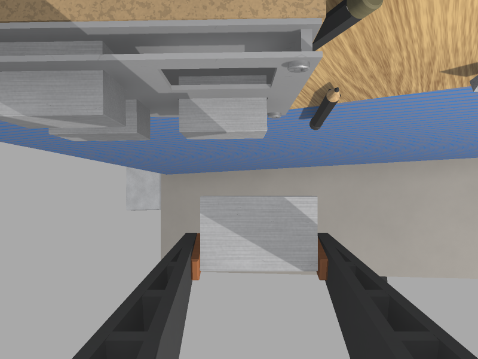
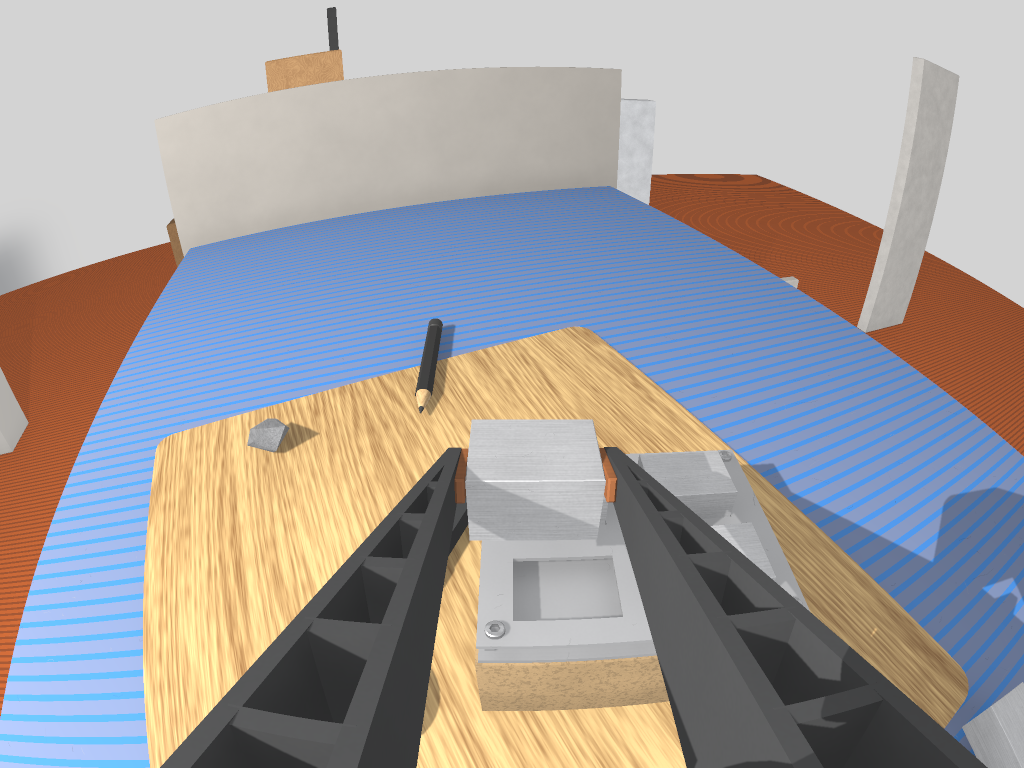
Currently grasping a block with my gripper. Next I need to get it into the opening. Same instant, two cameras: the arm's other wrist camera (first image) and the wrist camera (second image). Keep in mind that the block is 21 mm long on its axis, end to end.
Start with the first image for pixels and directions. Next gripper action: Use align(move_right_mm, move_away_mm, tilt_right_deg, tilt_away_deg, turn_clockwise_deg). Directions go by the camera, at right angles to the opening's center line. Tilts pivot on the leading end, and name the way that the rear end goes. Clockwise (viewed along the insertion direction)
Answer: align(-11.2, -0.4, 1, 1, 0)
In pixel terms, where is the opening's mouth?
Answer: [219, 79]
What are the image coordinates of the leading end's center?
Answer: [257, 195]
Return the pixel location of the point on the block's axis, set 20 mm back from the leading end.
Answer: [257, 260]
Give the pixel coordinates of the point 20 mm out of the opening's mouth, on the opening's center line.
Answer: [220, 143]
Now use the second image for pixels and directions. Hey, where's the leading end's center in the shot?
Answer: [532, 507]
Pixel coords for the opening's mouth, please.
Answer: [565, 587]
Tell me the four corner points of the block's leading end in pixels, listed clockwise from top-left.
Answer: [474, 477], [586, 477], [596, 539], [469, 540]
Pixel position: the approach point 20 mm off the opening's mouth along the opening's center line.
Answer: [569, 546]
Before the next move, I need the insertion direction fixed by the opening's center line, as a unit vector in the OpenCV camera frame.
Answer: [0.02, 0.86, 0.51]
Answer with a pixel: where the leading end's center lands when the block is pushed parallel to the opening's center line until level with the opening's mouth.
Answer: [531, 587]
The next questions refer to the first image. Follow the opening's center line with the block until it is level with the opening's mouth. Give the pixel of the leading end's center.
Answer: [255, 79]
